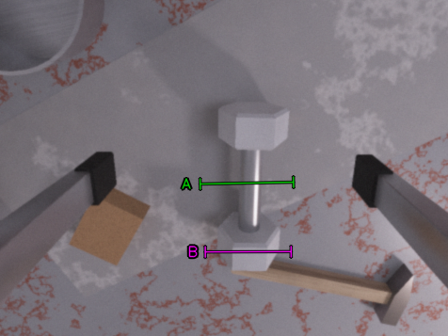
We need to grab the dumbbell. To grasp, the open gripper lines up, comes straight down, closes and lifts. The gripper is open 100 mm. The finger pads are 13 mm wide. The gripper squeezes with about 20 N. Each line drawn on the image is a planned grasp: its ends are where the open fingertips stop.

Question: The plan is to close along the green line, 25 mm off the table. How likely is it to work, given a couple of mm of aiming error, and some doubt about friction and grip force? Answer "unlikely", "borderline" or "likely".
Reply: likely
